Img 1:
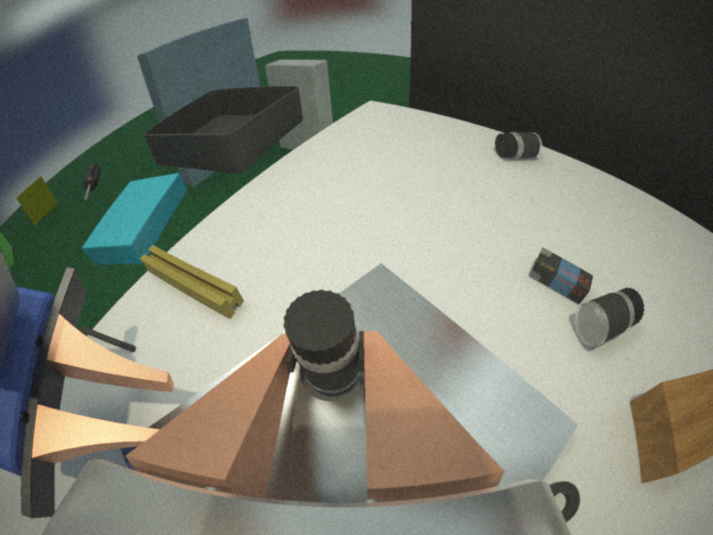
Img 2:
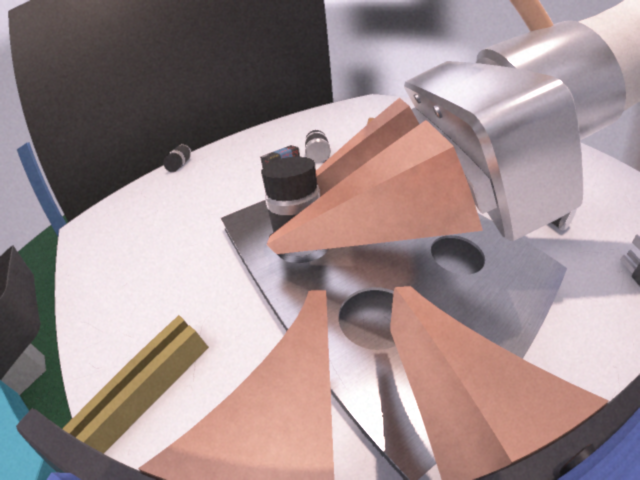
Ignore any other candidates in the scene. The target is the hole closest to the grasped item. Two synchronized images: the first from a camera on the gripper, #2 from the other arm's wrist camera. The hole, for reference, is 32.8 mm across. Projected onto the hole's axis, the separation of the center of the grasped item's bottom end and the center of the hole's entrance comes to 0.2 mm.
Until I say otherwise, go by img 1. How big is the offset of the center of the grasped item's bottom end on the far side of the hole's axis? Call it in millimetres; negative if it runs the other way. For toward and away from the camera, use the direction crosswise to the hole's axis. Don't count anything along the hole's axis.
+1
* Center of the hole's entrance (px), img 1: [332, 369]
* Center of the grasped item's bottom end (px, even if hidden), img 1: [332, 367]
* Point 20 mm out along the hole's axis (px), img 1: [327, 353]
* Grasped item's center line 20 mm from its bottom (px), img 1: [327, 350]
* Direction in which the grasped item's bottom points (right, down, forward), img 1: [0.05, 0.64, 0.76]
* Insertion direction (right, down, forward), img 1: [0.05, 0.64, 0.76]
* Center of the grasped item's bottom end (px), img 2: [300, 243]
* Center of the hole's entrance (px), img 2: [302, 243]
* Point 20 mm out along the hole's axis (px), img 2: [297, 214]
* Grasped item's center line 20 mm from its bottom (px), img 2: [295, 213]
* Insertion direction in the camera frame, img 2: [0.09, 0.78, 0.62]
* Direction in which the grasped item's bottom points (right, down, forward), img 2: [0.09, 0.78, 0.62]
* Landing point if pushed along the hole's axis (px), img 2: [300, 243]
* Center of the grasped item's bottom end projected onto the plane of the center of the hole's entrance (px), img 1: [332, 367]
